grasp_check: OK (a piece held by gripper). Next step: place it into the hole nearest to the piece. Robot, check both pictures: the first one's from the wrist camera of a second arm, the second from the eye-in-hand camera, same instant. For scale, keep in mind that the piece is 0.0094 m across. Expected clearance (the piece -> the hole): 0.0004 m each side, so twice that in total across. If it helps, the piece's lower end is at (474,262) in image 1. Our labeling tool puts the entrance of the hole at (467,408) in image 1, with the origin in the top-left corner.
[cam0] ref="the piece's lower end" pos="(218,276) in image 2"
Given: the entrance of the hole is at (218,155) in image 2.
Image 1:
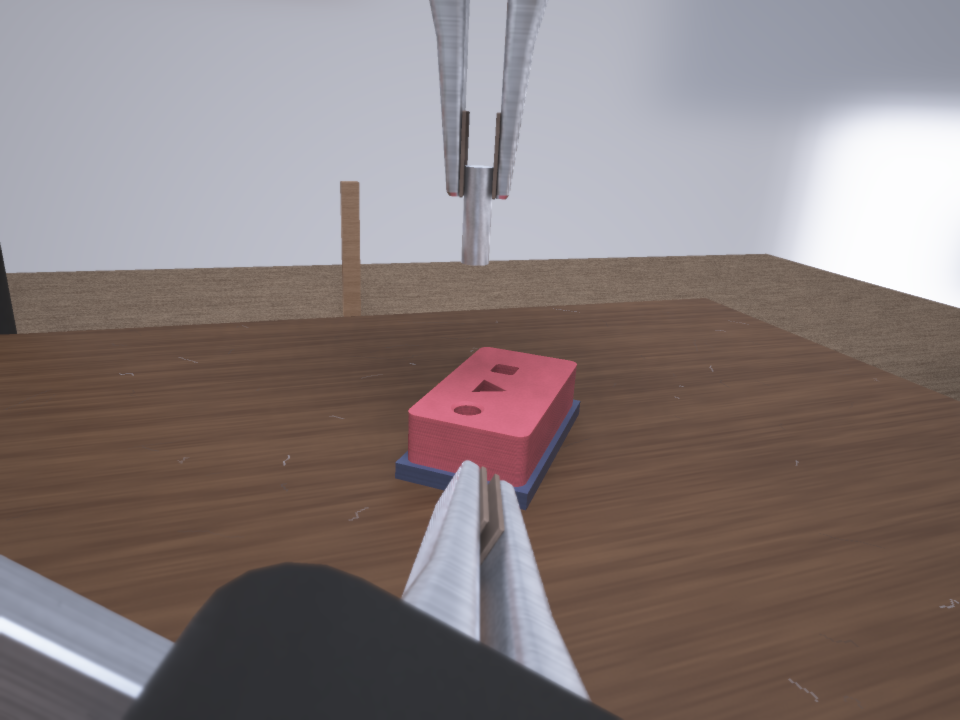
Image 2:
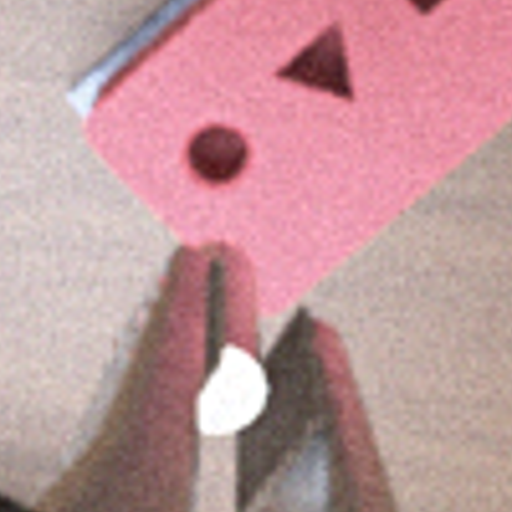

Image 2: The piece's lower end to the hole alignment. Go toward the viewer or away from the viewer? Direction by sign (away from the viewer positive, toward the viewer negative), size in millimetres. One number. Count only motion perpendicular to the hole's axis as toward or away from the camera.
0.6
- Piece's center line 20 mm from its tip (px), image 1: (477,203)
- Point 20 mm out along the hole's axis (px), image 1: (470,357)
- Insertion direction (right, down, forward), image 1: [-0.05, 0.94, 0.35]
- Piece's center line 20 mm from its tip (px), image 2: (217,343)
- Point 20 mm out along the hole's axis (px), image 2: (217,194)
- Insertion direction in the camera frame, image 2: [-0.01, -0.21, 0.98]
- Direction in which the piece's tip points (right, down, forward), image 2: [-0.01, -0.21, 0.98]
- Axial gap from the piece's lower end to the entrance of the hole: 54.3 mm
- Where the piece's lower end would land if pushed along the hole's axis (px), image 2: (220,151)
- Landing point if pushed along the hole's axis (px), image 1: (467,407)
